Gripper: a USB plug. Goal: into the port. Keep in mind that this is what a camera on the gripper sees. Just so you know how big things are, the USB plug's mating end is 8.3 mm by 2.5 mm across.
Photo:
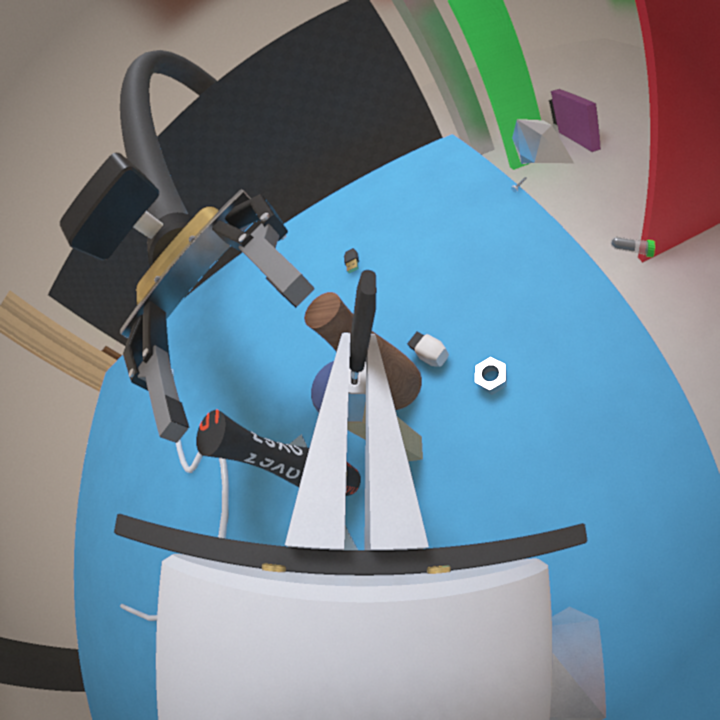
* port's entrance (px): (354, 374)
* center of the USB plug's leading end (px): (354, 369)
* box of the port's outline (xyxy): [350, 364, 358, 385]
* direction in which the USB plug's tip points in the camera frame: [-0.10, 0.57, 0.82]
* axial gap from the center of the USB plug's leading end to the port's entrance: 5.6 mm
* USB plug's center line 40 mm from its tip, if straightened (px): (361, 289)
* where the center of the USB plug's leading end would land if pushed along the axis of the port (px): (354, 376)

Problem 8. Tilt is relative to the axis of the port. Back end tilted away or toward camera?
away

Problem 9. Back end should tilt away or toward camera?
toward

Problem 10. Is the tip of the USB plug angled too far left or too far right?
Too far left

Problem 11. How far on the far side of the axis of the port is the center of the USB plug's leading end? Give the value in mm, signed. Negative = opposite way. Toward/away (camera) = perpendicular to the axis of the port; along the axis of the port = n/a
-0.8

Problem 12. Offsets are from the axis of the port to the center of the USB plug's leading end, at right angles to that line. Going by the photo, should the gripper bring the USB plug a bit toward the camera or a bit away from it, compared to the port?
A bit away from the camera, 0.8 mm.

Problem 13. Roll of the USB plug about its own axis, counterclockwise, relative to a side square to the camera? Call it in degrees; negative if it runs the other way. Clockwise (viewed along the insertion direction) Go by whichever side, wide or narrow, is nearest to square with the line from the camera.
7
